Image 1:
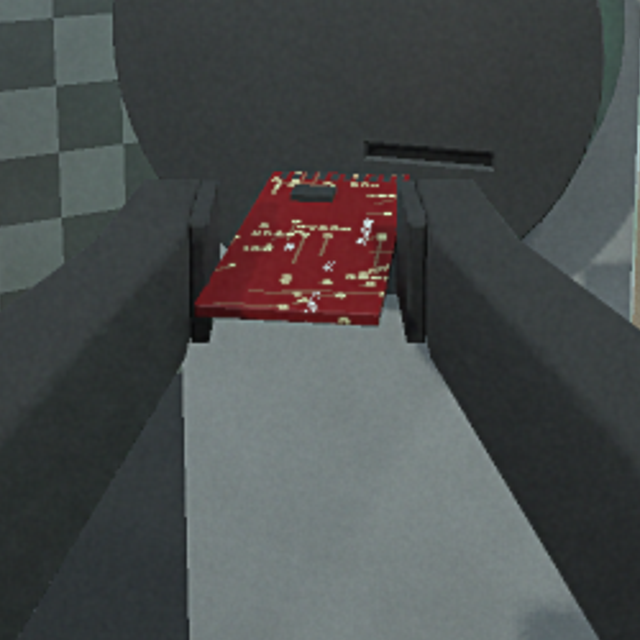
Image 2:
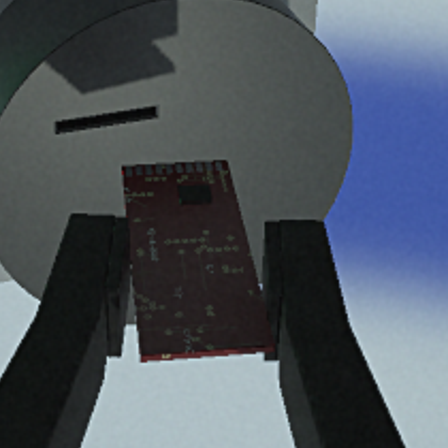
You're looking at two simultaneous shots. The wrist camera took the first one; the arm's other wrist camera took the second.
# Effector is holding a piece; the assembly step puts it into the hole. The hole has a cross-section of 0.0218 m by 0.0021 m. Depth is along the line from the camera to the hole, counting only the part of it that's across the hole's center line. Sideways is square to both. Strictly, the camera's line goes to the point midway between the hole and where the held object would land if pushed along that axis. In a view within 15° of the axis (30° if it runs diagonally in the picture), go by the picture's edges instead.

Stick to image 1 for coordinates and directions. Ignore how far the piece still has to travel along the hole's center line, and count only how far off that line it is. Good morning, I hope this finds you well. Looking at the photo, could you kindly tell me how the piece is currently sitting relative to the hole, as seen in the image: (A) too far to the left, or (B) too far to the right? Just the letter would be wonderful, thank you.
A

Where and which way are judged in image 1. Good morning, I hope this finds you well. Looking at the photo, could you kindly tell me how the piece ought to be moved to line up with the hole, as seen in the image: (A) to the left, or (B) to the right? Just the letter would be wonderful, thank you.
B

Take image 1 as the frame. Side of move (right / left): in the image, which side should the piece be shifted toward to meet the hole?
Right

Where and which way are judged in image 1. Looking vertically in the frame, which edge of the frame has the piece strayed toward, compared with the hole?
The top edge

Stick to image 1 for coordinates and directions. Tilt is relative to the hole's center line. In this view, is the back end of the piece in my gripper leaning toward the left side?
No
